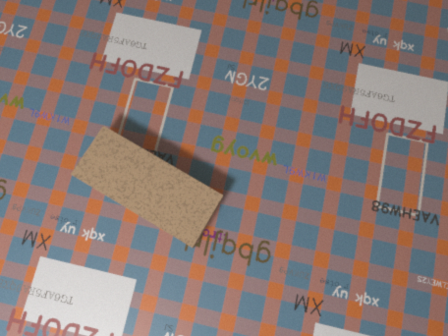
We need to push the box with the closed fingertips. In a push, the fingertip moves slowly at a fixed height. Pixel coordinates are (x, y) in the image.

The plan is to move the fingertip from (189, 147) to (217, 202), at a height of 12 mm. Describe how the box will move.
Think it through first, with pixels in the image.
In the image, it goes mostly down.
The center of mass is at (148, 187).
The push's line passes right of the center of mass.
Pushing down, right of the center of mass, turns it clockwise.
Answer: It slides, and turns clockwise by about 10° (seen from above).
